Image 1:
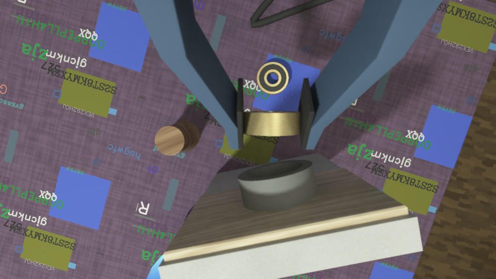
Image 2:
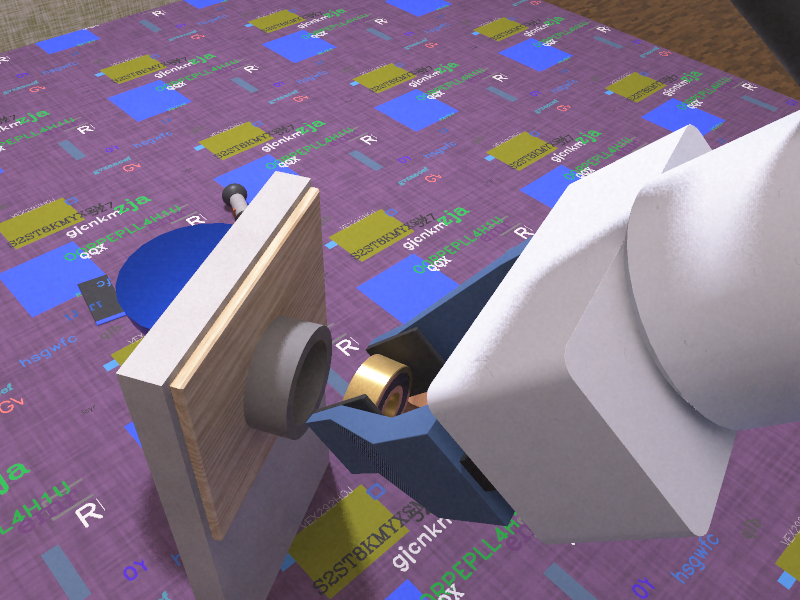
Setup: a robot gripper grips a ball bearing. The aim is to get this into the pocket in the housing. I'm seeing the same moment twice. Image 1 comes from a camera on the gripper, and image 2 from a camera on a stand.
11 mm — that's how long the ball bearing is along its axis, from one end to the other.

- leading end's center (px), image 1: (271, 133)
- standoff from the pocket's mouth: 19.1 mm
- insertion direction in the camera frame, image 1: [0.20, 0.98, 0.08]
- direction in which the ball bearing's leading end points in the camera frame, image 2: [-0.87, -0.33, 0.36]
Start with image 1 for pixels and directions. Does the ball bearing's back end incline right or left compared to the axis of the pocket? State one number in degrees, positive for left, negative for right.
-12
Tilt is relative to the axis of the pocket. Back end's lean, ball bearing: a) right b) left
a
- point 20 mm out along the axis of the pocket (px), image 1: (266, 131)
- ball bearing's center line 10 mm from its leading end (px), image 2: (389, 407)
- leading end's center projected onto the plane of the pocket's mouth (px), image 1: (279, 169)
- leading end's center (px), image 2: (362, 395)
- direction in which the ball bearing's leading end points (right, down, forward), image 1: [0.00, 0.99, 0.11]
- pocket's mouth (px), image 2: (310, 382)
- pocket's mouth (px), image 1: (274, 169)
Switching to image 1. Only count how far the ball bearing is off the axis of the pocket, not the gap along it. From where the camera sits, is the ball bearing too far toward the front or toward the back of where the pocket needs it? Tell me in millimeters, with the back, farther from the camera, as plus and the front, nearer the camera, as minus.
-3.3 mm
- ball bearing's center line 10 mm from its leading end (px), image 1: (271, 112)
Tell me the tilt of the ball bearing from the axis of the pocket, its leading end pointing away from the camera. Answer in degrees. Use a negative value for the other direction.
+1
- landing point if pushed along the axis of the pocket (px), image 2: (307, 380)
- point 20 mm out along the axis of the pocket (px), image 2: (367, 397)
